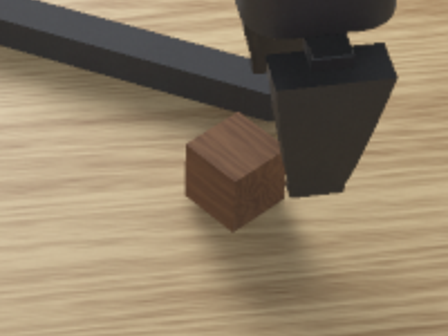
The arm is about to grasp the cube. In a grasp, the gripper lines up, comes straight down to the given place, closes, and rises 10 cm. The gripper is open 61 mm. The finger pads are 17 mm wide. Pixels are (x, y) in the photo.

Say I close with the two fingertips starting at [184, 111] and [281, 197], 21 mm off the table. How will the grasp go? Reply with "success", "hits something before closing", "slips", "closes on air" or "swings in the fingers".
success
